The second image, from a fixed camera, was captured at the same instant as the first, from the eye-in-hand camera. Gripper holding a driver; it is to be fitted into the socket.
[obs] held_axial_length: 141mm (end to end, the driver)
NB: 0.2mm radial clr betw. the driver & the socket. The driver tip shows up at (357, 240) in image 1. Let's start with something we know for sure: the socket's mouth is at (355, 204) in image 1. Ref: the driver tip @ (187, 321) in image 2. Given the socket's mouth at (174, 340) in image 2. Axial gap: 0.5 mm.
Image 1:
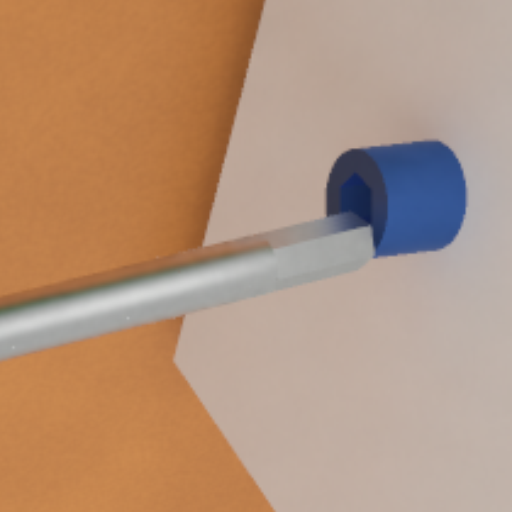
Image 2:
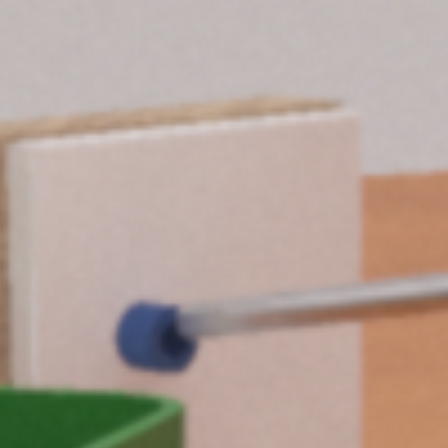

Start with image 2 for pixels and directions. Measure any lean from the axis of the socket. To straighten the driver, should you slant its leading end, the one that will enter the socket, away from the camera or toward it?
toward

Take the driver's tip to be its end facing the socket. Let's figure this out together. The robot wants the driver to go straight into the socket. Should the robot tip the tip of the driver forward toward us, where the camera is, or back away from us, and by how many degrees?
Forward toward us, 2 degrees.
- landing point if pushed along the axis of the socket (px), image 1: (363, 239)
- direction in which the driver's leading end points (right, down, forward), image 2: [-0.68, -0.09, 0.73]
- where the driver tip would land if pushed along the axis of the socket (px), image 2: (184, 321)

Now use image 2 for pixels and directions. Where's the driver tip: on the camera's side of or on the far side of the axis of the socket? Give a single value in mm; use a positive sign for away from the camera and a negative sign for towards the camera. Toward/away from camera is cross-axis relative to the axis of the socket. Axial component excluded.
1.4

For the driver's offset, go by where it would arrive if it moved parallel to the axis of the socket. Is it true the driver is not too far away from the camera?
No

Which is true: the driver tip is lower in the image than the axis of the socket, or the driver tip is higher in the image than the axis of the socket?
higher

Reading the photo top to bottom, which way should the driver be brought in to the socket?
Toward the bottom

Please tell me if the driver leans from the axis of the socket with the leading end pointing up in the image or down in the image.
down
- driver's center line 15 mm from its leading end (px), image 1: (207, 277)
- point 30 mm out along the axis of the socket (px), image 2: (327, 361)
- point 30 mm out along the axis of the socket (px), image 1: (21, 244)
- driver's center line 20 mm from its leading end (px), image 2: (287, 310)
